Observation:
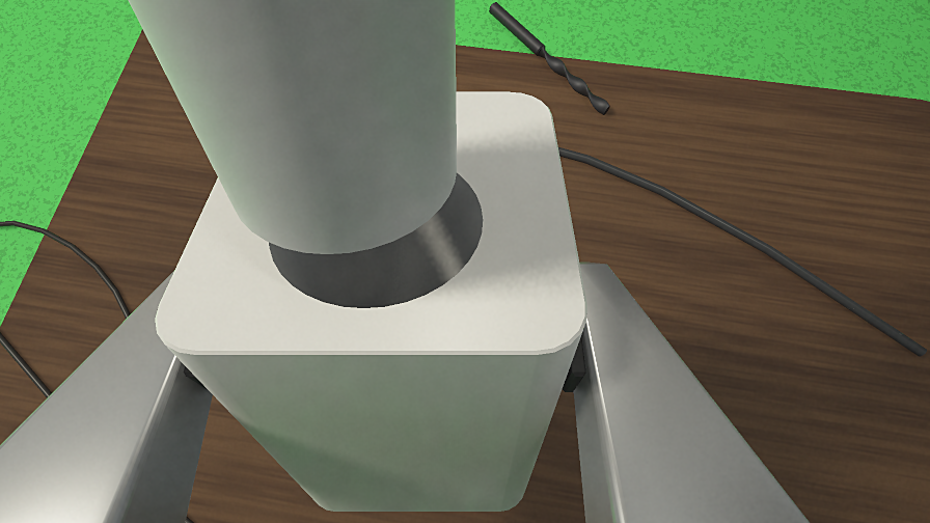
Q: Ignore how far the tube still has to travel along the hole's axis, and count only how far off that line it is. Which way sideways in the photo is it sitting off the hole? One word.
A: left
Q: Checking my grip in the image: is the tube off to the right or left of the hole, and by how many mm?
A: Left, 2.2 mm
